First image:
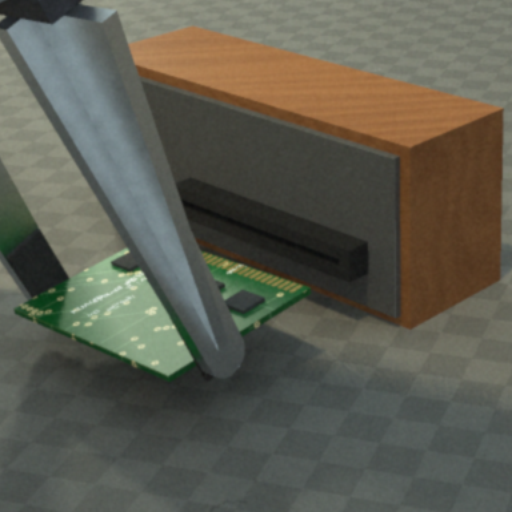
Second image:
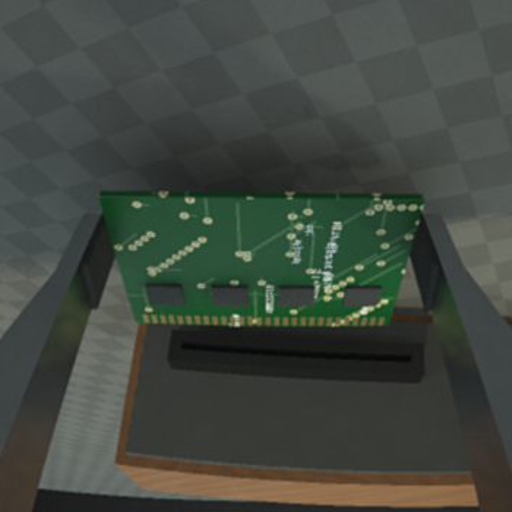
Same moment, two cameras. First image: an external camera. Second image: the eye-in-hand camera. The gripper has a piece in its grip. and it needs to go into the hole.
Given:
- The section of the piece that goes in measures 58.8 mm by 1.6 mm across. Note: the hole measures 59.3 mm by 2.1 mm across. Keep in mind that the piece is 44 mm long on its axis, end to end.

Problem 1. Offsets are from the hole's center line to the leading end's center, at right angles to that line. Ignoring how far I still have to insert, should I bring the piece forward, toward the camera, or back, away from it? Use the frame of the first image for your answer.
I should bring it back.

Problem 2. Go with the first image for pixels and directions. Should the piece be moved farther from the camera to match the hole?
Yes

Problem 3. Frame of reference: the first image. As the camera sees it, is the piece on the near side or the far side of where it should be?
the near side

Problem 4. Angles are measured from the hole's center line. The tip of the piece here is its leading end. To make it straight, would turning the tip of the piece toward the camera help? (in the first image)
No

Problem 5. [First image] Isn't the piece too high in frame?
No

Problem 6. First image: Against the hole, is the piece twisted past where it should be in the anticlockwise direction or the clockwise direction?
anticlockwise

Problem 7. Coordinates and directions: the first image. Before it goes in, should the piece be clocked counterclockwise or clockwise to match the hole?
clockwise

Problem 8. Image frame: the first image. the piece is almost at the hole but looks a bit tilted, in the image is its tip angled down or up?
its tip is angled up.
